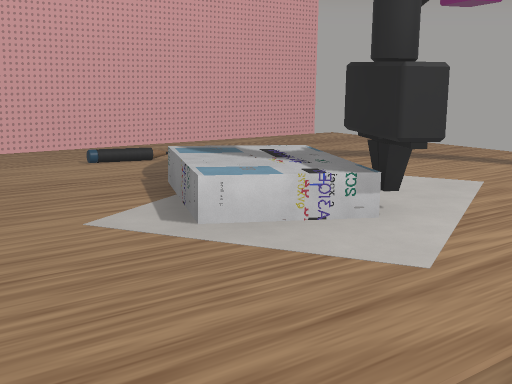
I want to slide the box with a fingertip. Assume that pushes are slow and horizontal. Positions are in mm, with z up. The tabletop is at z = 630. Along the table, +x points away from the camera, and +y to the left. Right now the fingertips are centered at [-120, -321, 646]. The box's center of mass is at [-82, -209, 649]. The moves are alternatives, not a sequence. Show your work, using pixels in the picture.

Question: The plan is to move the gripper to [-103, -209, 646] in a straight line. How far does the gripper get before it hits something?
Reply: Path of the gripper's tip: [387, 190] to [261, 184]
Height above the table: 16 mm to 16 mm
After 16 mm, a finger hits the box at [367, 167].
Answer: About 16 mm

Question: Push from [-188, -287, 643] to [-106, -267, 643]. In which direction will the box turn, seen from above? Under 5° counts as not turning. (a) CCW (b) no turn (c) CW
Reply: Center of mass: [260, 177]
Path: [359, 207] to [324, 189]
Looking along the push, its line passes 50 mm right of the center of mass.
Pushing on the right turns it counterclockwise.
Answer: a

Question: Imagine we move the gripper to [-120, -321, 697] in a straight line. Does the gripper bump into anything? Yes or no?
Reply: Path of the gripper's tip: [387, 190] to [390, 133]
Height above the table: 16 mm to 67 mm
Nothing is in the way.
Answer: No

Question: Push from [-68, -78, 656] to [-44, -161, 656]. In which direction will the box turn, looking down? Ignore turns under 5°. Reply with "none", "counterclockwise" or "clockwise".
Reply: Center of mass: [260, 177]
Path: [124, 165] to [212, 163]
Looking along the push, its line passes 50 mm left of the center of mass.
Pushing on the left turns it clockwise.
Answer: clockwise

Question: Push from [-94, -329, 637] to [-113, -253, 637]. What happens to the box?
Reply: Center of mass: [260, 177]
Path: [389, 195] to [309, 197]
Looking along the push, its line passes 40 mm left of the center of mass.
Pushing on the left turns it clockwise.
Answer: It slides, and turns clockwise by about 10° (seen from above).

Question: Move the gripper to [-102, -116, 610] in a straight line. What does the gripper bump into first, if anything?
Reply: Path of the gripper's tip: [387, 190] to [159, 220]
Height above the table: 16 mm to -20 mm
After 16 mm, a finger hits the box at [368, 167].
Answer: The box
